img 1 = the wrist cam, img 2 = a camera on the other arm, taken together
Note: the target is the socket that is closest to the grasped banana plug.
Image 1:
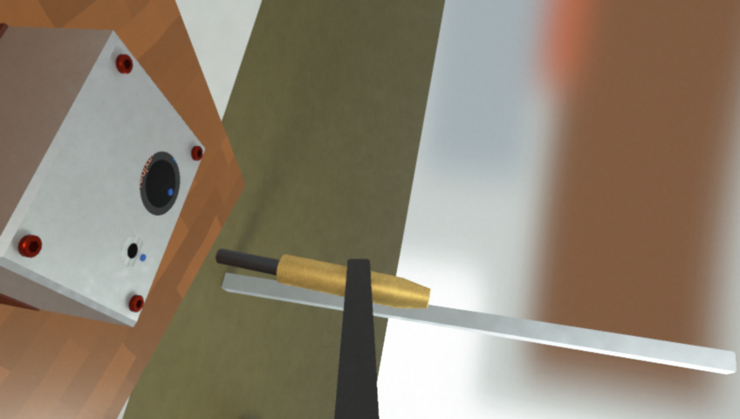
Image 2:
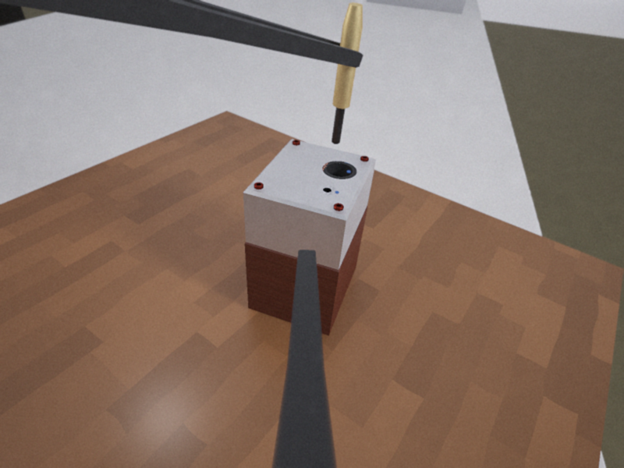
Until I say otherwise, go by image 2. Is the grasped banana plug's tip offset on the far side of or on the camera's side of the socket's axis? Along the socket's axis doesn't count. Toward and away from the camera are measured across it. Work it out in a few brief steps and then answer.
Image 2: leading end at (335, 142), socket at (327, 190)
Image 1: leading end at (218, 255), socket at (132, 250)
Let g be the gap along the axis, d the offset away from image 2's camera, and s the offset to the right in image 2
s ≈ 1.4 mm
In image 2 it looks 21.2 mm out along the axis: 0.83 g + 0.55 d = 21.2
In image 1 it looks -2.1 mm across the axis (down is positive): -1.0 d + 0.04 s = -2.1
Solving: g = 24.1 mm, d = 2.2 mm
Answer: Far side

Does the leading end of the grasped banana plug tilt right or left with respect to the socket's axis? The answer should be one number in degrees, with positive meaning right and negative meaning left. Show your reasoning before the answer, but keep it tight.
Leading end at (335, 142)
50 mm back along its center line: (353, 20)
If it were straight, that would be at (349, 18)
The difference has a component of 3.7 px right
At about 2.76 px/mm, that's 3.7 / 2.76 = 1.3 mm
Its rear end leans asin(1.3 / 50) = 1° that way, so its leading end points left
Answer: -1

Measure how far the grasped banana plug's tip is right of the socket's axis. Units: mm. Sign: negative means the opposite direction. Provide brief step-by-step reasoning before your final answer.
Leading end at (335, 142), socket at (327, 190)
Gap along the axis ≈ 24.1 mm
Pushed straight in, it lands at (330, 187)
Its miss has a component of 2.8 px right
Scale that way ≈ 2.07 px/mm
Offset = 2.8 / 2.07 = 1.4 mm
Answer: 1.4

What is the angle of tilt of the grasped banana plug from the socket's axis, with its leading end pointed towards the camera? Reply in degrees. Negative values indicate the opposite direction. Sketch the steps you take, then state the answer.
Leading end at (335, 142)
50 mm back along its center line: (353, 20)
If it were straight, that would be at (349, 18)
The difference has a component of 1.5 px towards the camera
At about 0.63 px/mm, that's 1.5 / 0.63 = 2.4 mm
Its rear end leans asin(2.4 / 50) = 3° that way, so its leading end points away from the camera
Answer: -3
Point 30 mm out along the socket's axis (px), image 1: (234, 266)
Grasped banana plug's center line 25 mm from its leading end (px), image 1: (308, 274)
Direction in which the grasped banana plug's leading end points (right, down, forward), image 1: [-0.96, -0.17, 0.22]
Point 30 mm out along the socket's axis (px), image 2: (333, 132)
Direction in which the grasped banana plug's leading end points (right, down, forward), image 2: [-0.09, 0.73, 0.68]
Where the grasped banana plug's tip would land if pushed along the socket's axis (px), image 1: (137, 243)

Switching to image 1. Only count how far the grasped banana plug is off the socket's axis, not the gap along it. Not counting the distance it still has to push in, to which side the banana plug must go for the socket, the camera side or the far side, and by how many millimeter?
To the camera side, 1.5 mm.

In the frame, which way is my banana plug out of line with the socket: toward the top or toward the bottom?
top

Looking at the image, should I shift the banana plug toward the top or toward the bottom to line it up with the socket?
Shift it toward the bottom of the image.
